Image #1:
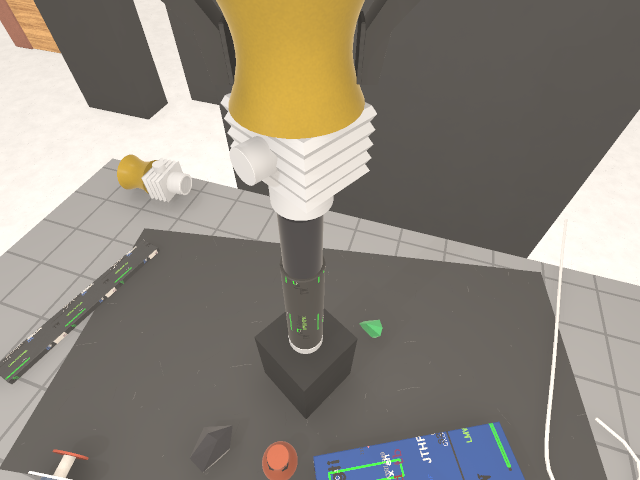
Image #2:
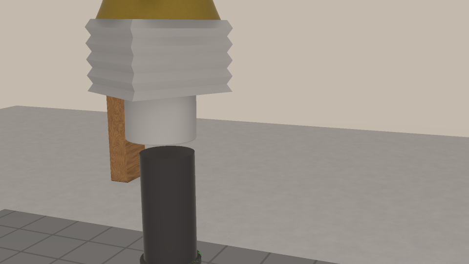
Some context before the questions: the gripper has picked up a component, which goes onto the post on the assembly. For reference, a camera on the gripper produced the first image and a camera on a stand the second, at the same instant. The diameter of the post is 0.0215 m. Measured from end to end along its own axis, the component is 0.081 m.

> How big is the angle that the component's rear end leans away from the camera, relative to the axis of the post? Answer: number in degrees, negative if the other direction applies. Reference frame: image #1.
1
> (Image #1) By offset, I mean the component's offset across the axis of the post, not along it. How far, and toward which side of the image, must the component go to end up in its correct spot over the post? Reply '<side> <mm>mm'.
left 1.0mm
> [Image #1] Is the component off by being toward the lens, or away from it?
Toward the lens, 2.0 mm.
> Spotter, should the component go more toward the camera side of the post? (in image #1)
No
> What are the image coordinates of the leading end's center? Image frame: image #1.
(302, 198)
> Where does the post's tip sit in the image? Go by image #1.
(300, 205)
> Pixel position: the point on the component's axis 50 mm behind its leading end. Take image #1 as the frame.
(296, 84)
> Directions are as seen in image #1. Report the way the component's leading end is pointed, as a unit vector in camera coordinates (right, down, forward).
[0.00, 0.65, 0.76]
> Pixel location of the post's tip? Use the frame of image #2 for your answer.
(167, 152)
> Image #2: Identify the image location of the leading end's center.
(161, 137)
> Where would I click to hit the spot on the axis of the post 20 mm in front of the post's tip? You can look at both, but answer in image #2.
(165, 101)
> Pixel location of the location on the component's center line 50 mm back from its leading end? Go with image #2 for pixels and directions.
(158, 4)
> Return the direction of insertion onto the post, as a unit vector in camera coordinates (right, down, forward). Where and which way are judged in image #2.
[0.01, 0.98, 0.21]
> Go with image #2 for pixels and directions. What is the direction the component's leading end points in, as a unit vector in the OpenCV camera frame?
[-0.01, 0.98, 0.20]
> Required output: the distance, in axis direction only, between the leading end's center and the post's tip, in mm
5.9 mm
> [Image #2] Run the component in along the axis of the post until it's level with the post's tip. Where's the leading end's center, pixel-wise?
(161, 152)
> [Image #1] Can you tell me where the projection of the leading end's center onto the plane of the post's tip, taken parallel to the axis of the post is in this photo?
(302, 208)
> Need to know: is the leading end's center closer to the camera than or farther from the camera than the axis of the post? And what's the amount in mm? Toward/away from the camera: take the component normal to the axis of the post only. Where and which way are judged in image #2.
closer, 0.7 mm
